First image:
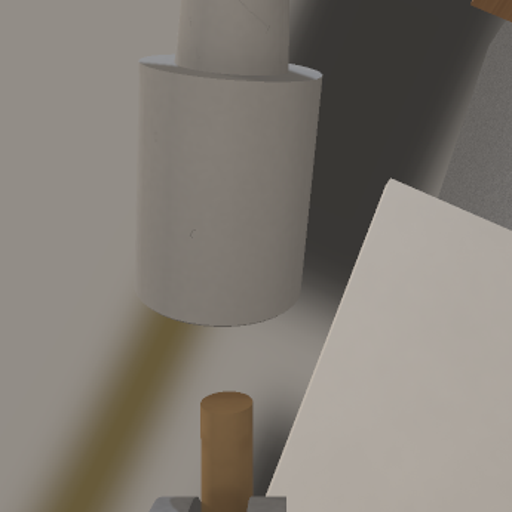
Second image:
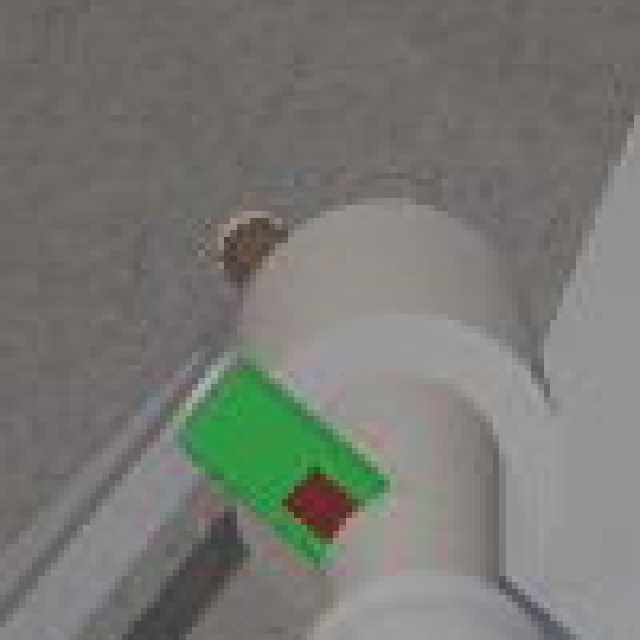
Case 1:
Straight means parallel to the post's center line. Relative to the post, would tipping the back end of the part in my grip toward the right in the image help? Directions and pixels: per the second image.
Yes
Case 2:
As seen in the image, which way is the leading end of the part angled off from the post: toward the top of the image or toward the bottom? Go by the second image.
top
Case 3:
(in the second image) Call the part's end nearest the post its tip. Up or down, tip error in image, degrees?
Up 12°
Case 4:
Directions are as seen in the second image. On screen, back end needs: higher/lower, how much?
Higher, 12°
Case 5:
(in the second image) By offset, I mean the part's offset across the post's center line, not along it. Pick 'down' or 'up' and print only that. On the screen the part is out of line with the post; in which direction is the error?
up
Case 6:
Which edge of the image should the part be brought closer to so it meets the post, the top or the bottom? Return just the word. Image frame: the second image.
bottom
